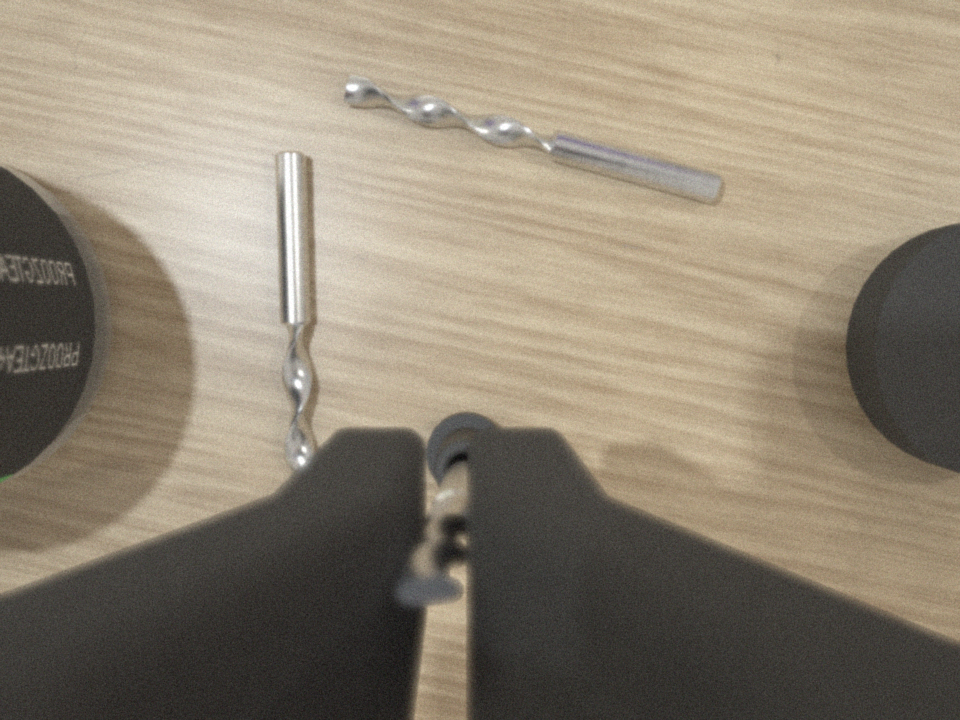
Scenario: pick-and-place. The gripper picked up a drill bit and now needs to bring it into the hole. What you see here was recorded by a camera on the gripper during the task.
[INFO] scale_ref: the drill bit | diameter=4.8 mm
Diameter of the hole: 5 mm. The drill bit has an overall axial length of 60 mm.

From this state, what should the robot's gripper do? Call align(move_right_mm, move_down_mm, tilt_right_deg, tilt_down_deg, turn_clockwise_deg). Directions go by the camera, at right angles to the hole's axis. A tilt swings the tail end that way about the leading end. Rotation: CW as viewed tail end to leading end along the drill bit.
align(0.0, 0.0, 1, 2, 0)
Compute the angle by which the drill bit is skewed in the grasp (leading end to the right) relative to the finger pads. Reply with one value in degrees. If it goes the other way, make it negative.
2
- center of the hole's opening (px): (464, 470)
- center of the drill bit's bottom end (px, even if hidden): (463, 479)
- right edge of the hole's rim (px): (482, 470)
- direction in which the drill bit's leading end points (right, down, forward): [0.03, -0.01, 1.00]
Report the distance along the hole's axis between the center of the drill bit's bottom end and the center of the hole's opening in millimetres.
Hard to tell from nearly end-on: probably 3 to 18 mm. A side view would settle it.
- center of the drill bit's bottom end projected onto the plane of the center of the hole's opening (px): (464, 470)
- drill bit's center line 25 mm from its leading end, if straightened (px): (458, 517)
